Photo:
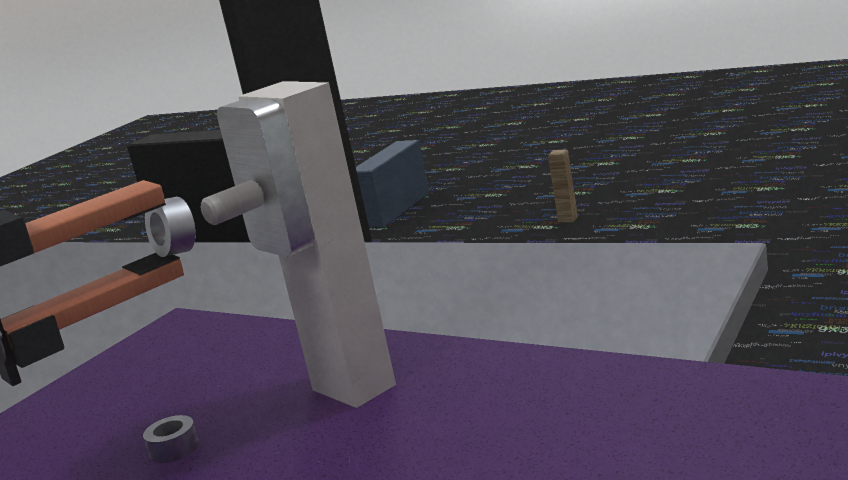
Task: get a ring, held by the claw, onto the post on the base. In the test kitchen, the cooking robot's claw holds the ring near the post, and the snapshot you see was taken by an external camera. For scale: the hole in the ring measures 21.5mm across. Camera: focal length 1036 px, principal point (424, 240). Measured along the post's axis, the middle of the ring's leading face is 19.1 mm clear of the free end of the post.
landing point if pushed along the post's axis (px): (207, 213)
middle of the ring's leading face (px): (182, 224)
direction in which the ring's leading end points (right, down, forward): [0.77, -0.19, 0.61]
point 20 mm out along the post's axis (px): (180, 223)
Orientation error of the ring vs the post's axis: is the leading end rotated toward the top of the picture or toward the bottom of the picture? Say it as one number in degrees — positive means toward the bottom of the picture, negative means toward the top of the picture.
10
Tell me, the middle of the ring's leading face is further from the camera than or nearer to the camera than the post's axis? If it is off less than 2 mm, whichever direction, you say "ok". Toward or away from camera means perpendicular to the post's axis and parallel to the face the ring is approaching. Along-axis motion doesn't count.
ok
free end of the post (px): (207, 212)
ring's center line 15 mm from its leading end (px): (160, 228)
